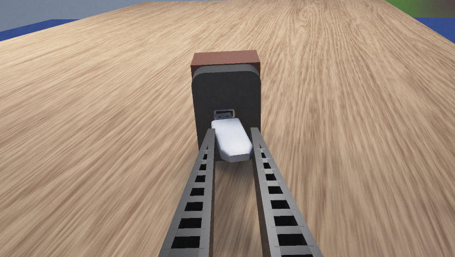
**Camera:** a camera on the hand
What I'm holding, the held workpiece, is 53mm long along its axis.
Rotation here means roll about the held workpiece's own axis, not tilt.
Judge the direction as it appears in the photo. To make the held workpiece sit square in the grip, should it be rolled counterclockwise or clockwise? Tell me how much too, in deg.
0°
